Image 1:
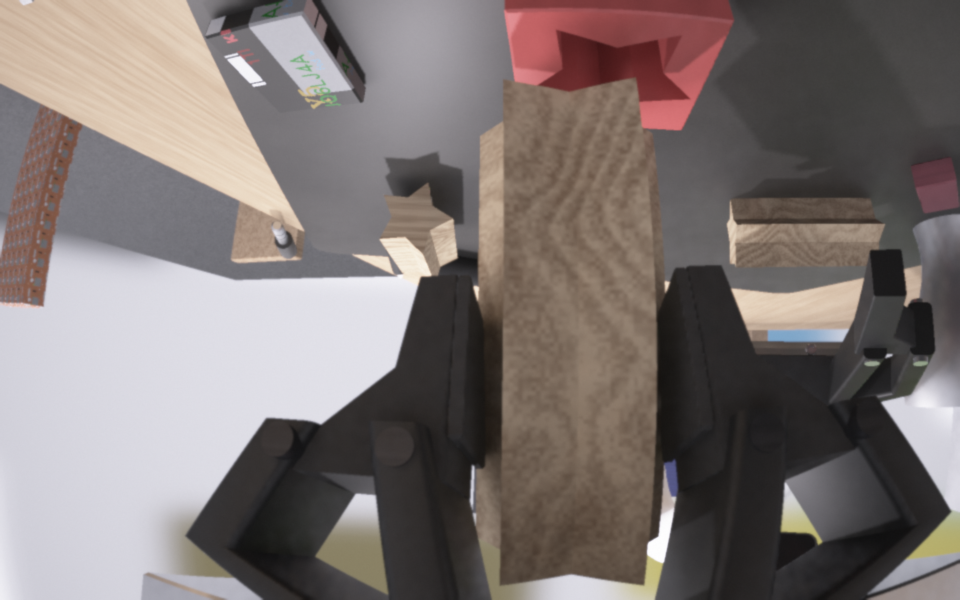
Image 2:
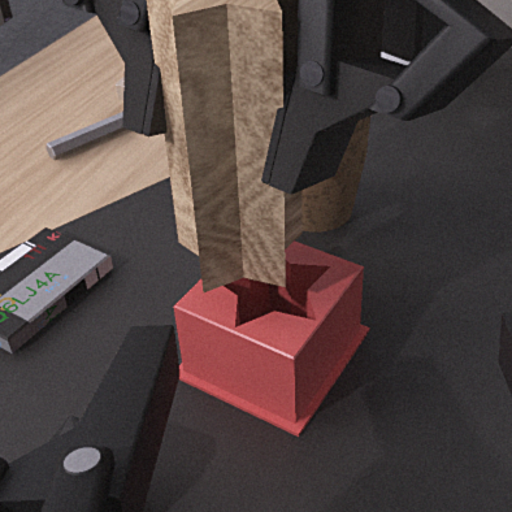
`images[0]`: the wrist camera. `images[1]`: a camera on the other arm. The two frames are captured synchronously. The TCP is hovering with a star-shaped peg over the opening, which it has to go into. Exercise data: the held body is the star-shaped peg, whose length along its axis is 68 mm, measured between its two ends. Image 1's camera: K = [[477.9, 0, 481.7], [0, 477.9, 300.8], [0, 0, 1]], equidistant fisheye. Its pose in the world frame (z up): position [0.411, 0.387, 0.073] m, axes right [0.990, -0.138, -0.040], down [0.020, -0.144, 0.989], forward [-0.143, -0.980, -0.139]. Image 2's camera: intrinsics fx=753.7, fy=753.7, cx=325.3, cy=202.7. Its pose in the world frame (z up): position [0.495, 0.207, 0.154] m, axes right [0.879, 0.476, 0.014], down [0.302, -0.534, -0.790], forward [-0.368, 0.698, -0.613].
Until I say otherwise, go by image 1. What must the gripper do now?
Shift the star-shaped peg 8 mm right. Then slide it straight in.
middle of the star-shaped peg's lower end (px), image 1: (567, 119)
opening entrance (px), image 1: (611, 79)
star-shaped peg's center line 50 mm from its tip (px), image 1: (573, 438)
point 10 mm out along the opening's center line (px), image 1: (616, 129)
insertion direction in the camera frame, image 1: [0.04, -0.99, 0.14]
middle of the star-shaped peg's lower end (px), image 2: (241, 251)
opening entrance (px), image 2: (271, 285)
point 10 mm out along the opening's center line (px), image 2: (270, 254)
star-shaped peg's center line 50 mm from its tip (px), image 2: (230, 68)
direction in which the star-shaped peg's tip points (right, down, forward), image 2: [-0.03, 0.77, 0.64]
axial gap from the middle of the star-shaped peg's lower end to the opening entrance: 8 mm
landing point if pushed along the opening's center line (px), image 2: (243, 275)
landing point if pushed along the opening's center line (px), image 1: (566, 80)
